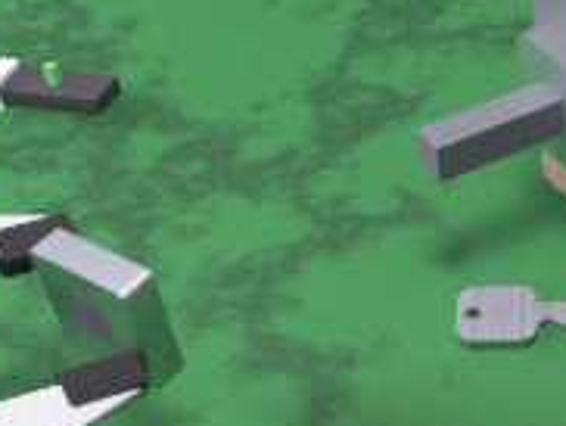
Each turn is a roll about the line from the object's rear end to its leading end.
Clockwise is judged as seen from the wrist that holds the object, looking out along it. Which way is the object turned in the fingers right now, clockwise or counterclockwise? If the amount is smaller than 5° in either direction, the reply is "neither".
Counterclockwise
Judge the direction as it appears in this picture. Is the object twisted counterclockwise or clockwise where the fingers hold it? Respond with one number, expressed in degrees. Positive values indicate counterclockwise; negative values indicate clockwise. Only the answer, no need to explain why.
25.9
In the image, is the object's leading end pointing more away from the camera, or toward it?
Away
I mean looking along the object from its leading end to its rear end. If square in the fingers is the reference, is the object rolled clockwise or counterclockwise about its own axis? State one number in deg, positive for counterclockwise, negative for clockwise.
-25.9
